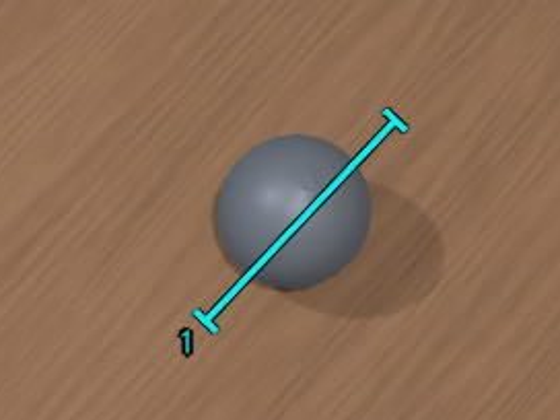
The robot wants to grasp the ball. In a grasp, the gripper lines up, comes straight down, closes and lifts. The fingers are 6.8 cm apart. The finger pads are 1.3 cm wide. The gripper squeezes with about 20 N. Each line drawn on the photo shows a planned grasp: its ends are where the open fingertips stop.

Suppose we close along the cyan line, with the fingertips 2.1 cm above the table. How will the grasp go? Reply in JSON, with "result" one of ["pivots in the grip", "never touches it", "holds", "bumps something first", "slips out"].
{"result": "holds"}
